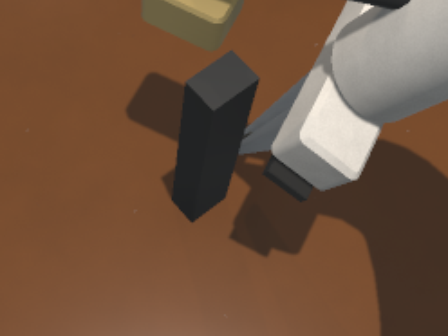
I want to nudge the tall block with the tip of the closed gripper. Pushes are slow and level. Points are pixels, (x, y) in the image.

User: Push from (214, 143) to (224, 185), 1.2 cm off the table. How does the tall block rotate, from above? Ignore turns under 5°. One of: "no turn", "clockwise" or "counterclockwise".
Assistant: clockwise
